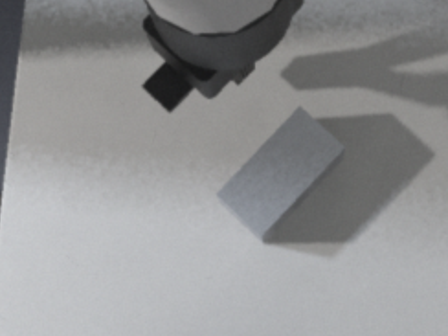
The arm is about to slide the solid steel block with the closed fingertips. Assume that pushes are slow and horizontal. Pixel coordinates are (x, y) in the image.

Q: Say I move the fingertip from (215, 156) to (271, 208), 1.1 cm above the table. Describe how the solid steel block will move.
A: It slides, and turns counterclockwise by about 40° (seen from above).
